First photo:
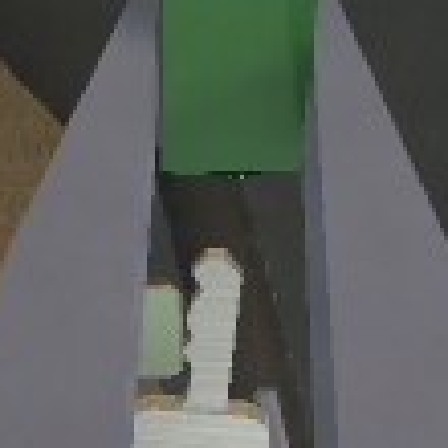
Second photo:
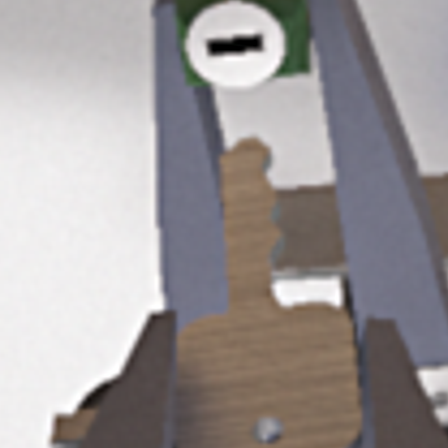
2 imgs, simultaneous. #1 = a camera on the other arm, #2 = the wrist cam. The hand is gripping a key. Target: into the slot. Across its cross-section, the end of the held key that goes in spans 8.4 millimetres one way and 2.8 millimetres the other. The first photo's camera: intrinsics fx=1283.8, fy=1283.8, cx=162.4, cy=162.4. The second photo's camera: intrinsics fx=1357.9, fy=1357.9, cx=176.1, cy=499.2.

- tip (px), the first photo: [216, 253]
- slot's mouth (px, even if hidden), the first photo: [234, 145]
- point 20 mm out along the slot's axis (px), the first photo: [228, 241]
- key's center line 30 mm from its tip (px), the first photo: [200, 402]
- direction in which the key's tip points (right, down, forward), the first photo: [0.07, -0.85, -0.51]
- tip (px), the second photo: [249, 143]
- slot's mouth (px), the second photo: [235, 45]
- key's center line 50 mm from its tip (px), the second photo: [270, 439]
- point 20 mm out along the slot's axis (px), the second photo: [229, 127]
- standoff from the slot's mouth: 17.9 mm
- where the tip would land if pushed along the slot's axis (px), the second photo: [253, 70]
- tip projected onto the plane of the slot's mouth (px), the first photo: [220, 166]
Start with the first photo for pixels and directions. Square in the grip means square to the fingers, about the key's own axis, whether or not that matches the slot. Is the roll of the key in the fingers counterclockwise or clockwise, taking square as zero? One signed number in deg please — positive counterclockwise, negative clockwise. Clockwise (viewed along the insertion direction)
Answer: 12
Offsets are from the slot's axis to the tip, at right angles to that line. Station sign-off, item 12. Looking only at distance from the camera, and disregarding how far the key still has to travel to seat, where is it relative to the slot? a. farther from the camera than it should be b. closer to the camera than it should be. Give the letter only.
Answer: b
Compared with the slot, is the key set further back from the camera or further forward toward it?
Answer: Further forward
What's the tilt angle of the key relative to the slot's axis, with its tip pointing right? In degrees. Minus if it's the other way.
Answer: 3
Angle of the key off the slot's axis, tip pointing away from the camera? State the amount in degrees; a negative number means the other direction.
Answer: 11
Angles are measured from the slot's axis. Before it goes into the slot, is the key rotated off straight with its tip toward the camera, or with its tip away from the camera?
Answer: It's rotated with its tip away from the camera.
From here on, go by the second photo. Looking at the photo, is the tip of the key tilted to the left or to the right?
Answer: To the left.
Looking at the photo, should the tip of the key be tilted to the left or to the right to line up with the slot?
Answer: To the right.
